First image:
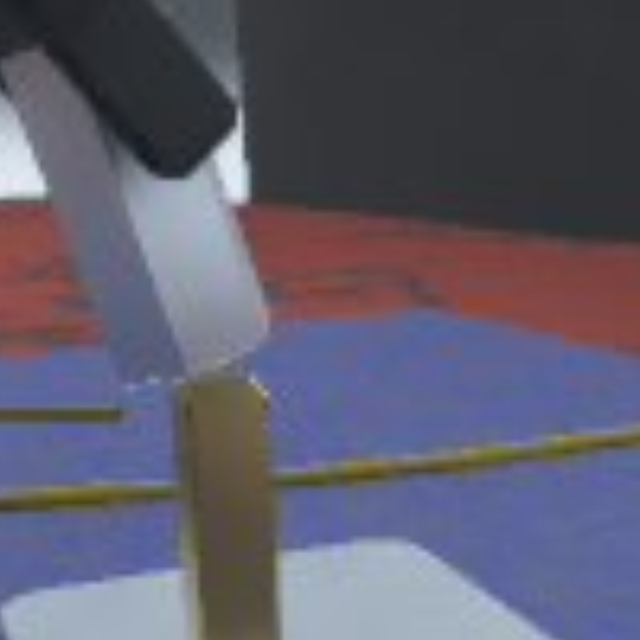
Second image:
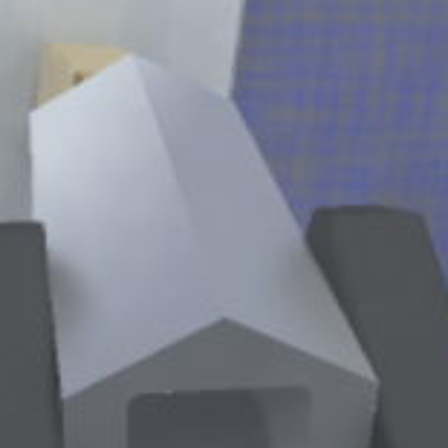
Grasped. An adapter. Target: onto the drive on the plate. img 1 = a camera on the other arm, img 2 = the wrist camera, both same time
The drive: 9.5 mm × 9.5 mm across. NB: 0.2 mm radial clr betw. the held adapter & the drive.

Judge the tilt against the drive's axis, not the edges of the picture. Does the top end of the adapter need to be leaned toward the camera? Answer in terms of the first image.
No

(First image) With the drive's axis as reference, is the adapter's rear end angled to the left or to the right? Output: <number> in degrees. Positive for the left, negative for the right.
16

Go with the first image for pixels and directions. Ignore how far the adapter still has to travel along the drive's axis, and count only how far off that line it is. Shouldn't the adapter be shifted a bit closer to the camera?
No

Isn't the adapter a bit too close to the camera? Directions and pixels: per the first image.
Yes

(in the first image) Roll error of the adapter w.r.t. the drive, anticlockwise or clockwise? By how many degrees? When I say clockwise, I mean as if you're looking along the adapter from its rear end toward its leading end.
9° anticlockwise
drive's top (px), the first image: (216, 375)
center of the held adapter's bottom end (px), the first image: (199, 353)
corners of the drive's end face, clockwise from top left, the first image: (175, 373), (239, 366), (258, 377), (191, 385)
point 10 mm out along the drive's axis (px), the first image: (210, 288)
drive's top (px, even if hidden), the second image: (125, 131)
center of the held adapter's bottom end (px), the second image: (130, 158)
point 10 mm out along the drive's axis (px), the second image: (145, 151)
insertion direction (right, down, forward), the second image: [-0.01, -0.22, 0.98]
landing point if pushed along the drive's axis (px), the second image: (125, 152)
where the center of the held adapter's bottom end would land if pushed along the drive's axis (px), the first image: (200, 377)
